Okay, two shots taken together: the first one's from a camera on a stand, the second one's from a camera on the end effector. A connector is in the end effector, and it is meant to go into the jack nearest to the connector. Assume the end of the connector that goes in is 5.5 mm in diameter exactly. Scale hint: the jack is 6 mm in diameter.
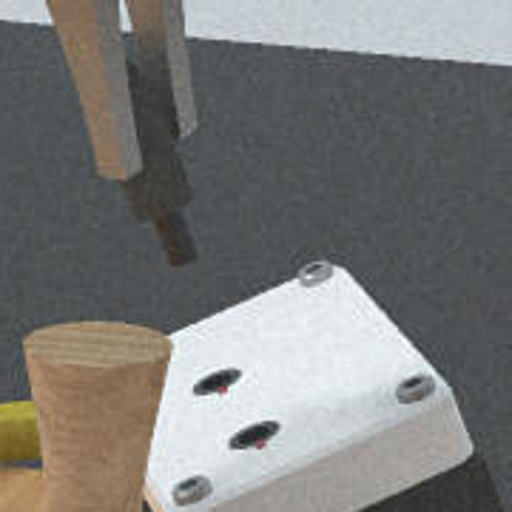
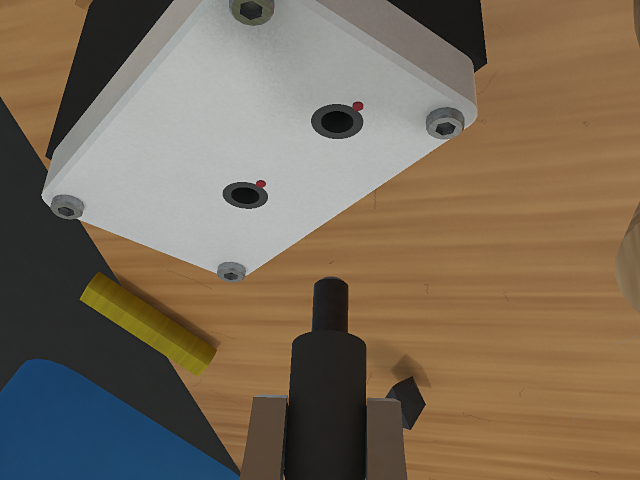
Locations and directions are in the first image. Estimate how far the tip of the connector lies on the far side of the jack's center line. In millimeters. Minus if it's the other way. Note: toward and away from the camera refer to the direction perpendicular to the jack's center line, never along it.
0.0
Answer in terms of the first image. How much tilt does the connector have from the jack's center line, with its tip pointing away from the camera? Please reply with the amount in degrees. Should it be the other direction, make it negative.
0
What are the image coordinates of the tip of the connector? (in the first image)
[186, 263]
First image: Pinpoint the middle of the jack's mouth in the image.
[254, 435]
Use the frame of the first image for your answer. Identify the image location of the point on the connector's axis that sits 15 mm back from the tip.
[155, 184]
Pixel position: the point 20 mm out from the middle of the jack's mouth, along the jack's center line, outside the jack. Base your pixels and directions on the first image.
[213, 332]
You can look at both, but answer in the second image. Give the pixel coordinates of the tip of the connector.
[331, 282]
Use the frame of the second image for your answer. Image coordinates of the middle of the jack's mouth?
[337, 122]
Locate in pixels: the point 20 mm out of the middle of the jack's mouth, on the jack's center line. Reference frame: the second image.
[334, 213]
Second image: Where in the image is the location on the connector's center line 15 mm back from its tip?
[328, 371]
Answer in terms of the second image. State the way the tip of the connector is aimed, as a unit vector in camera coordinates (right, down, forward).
[0.04, -0.84, 0.54]
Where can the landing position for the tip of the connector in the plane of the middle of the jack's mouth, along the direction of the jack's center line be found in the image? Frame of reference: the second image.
[336, 121]
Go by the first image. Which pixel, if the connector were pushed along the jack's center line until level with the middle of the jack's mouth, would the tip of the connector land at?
[254, 435]
